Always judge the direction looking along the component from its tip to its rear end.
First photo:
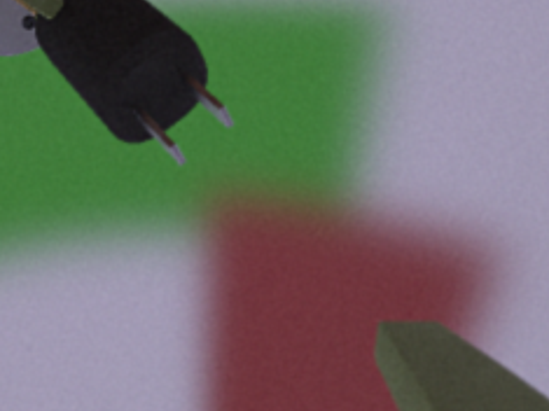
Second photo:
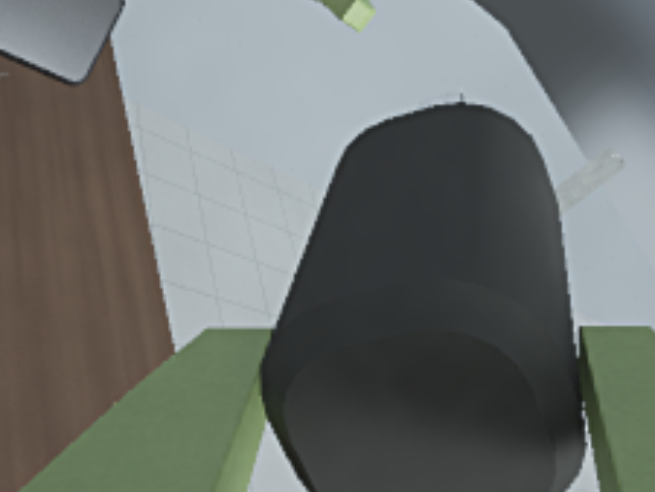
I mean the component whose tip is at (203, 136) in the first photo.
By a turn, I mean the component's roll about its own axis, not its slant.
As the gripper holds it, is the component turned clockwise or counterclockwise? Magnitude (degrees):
Clockwise, 17°
